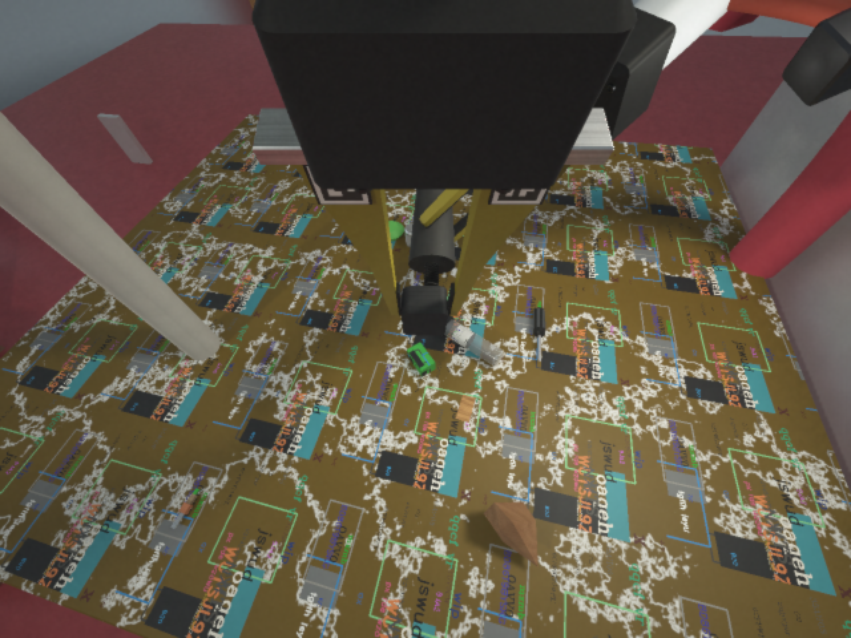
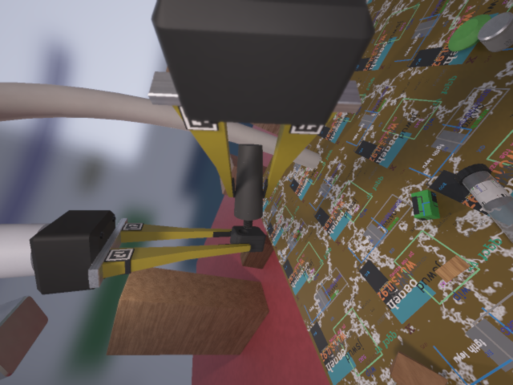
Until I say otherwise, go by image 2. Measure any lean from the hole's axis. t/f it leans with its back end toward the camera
true
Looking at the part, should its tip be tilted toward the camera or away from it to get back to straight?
toward
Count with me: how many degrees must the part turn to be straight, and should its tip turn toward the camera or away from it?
5 degrees, toward the camera.
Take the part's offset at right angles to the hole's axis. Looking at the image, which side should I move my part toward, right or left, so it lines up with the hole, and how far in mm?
Left, 3.6 mm
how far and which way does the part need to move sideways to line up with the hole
3.6 mm left
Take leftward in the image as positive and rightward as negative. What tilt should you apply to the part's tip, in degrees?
8°
